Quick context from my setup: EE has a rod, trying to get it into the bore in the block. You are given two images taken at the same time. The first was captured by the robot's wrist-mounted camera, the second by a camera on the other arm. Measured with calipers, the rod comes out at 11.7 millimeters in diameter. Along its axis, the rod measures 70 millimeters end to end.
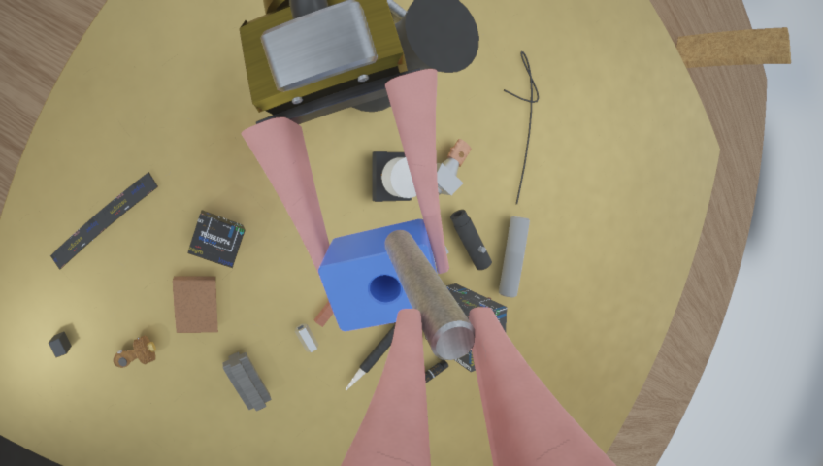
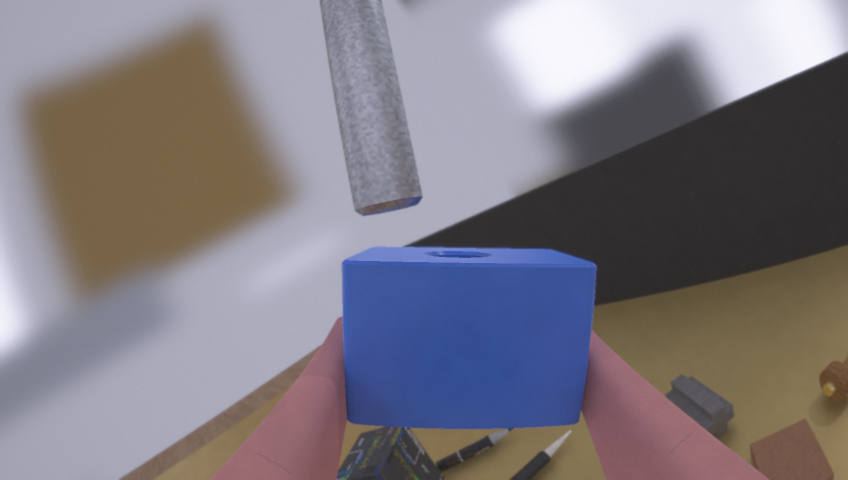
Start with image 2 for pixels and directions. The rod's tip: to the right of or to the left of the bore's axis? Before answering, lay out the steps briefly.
Tip at [390, 209], bore at [458, 254]
Gap along the axis ≈ 9.6 mm
Pushed straight in, it lands at [389, 266]
Its miss has a component of 67.1 px to the left
Scale that way ≈ 5.04 px/mm
Offset = 67.1 / 5.04 = 13.3 mm
Answer: left
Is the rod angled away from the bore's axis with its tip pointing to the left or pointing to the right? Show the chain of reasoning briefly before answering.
Tip at [390, 209]
30 mm back along its center line: [359, 49]
If it were straight, that would be at [394, 42]
The difference has a component of 35.5 px to the left
At about 5.53 px/mm, that's 35.5 / 5.53 = 6.4 mm
Its back end leans asin(6.4 / 30) = 12° that way, so its tip points to the right
Answer: right
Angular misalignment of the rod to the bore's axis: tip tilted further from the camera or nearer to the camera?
nearer
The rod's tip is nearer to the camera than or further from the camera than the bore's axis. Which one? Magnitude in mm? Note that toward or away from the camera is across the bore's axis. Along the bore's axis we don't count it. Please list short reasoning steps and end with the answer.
Image 2: tip at [390, 209], bore at [458, 254]
Image 1: tip at [398, 242], bore at [385, 289]
Let g be the gap along the axis, d the offset away from image 2's camera, and s the offset to the right in image 2
s ≈ -13.3 mm
In image 2 it looks 7.2 mm out along the axis: 1.0 g + 0.09 d + 0.01 s = 7.2
In image 1 it looks -19.1 mm out along the axis: 0.49 g + 0.81 d + 0.33 s = -19.1
Solving: g = 9.5 mm, d = -23.9 mm
Answer: 23.9 mm nearer
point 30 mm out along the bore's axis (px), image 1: [381, 327]
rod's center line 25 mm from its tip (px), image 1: [412, 268]
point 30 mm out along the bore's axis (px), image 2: [459, 124]
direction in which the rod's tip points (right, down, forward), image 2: [0.20, 0.98, 0.02]
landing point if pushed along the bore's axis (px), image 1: [399, 234]
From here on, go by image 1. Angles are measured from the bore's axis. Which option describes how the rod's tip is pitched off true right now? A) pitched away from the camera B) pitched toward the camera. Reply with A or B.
A
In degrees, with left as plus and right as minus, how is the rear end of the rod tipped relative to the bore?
-12°
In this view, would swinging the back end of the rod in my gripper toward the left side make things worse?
No
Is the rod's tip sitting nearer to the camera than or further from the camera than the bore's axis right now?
nearer
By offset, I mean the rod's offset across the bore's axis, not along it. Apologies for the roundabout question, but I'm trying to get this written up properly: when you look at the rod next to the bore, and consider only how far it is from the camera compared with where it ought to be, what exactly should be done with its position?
Move it farther from the camera
